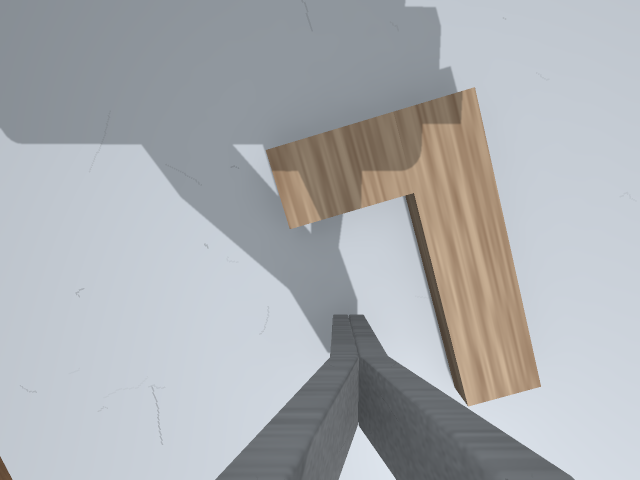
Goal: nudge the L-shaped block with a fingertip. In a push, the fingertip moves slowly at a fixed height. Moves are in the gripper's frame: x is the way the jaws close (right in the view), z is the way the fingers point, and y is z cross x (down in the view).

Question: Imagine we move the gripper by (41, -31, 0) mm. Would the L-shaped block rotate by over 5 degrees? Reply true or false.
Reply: true

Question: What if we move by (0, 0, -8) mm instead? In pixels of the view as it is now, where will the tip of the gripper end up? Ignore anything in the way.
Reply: (350, 353)

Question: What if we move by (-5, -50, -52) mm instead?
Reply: (351, 176)
